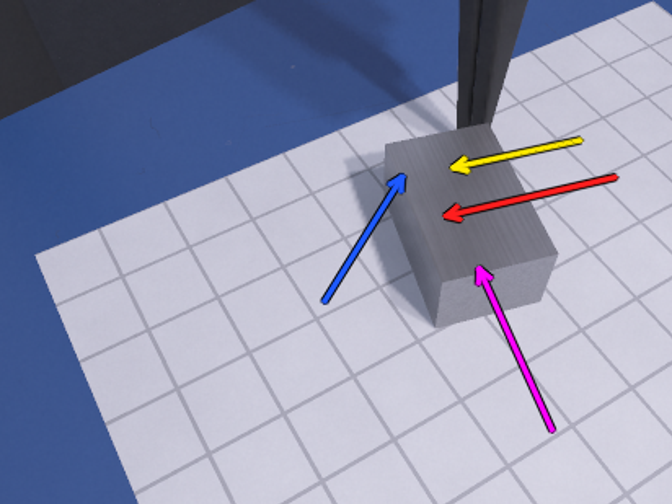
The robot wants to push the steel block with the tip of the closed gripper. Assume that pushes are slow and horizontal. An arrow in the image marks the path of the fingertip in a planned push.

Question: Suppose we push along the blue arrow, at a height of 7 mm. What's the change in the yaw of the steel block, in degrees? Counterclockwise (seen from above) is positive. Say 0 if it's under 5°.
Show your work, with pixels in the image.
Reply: The push goes from (324, 301) to (402, 176).
In the image, it goes mostly up.
The center of mass is at (462, 222). Projected to the push's height, it's at (460, 235).
The push's line passes left of the center of mass.
Pushing up, left of the center of mass, turns it clockwise.
Answer: -19
